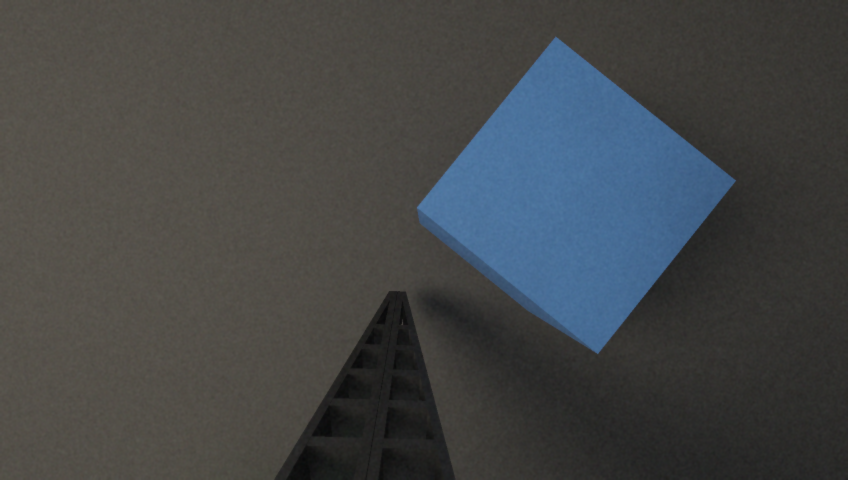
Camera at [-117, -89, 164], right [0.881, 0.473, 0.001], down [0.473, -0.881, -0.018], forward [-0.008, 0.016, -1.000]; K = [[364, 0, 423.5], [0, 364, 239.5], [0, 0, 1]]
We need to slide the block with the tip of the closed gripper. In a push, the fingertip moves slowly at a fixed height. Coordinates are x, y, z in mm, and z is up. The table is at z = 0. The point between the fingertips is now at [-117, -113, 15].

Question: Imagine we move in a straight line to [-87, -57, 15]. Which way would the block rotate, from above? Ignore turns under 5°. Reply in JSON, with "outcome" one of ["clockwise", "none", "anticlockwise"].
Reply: {"outcome": "none"}

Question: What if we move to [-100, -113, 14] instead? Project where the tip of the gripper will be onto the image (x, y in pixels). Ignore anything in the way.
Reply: [432, 318]

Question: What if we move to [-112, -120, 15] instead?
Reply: [399, 321]

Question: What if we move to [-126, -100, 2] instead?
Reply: [394, 259]
